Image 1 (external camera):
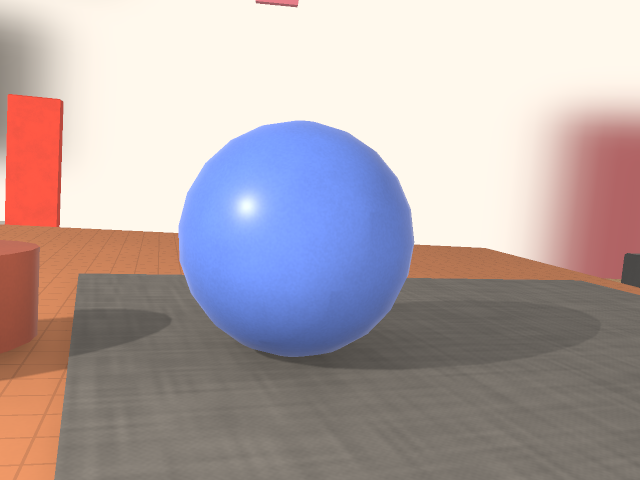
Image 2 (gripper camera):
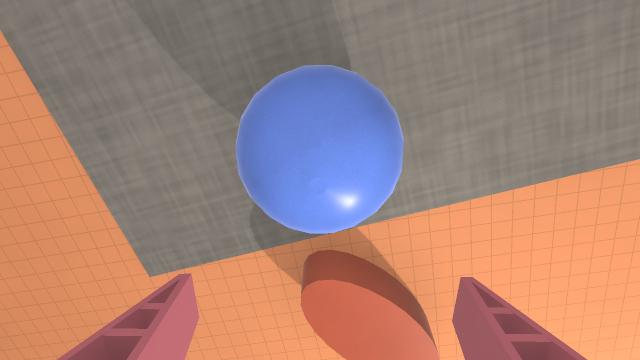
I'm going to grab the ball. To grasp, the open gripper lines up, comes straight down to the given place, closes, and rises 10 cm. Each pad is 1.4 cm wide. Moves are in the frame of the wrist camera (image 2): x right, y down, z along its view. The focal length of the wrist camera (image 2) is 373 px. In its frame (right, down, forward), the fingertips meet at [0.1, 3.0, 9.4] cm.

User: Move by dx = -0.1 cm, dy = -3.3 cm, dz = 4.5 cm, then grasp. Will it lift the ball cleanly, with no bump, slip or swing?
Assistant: No.

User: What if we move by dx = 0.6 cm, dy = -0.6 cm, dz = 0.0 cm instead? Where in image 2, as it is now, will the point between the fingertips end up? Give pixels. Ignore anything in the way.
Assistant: [348, 273]

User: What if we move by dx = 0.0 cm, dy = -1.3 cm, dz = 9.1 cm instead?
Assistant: [322, 213]

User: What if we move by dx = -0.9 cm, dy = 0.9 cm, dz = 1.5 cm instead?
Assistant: [292, 313]

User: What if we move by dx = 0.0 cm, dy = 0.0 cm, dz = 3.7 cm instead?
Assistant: [323, 264]

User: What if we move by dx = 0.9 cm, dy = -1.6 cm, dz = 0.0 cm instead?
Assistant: [361, 236]

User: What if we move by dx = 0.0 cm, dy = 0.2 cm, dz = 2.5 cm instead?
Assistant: [324, 279]
